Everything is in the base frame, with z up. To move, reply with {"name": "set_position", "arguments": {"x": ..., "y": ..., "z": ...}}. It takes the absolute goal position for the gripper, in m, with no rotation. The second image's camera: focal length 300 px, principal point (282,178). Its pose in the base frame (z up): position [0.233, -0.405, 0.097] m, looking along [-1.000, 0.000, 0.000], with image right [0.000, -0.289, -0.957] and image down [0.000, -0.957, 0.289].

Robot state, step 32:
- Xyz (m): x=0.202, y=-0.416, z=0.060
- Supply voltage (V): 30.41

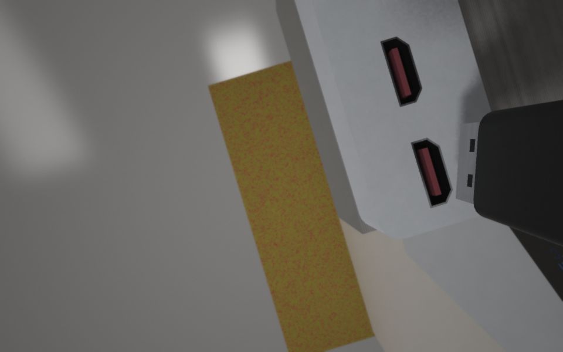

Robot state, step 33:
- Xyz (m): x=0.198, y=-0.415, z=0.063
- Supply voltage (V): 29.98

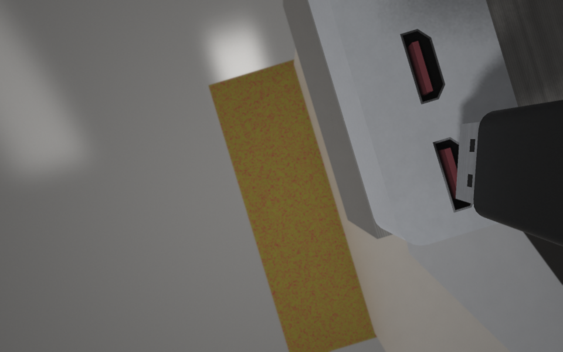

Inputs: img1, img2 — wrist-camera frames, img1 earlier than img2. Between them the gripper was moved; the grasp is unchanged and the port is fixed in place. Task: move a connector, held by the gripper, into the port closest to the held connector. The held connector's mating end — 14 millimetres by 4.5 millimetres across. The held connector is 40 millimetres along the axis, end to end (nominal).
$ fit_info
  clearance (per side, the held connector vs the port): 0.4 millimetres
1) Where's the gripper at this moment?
x=0.198, y=-0.415, z=0.063
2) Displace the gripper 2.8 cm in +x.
{"name": "set_position", "arguments": {"x": 0.226, "y": -0.415, "z": 0.063}}
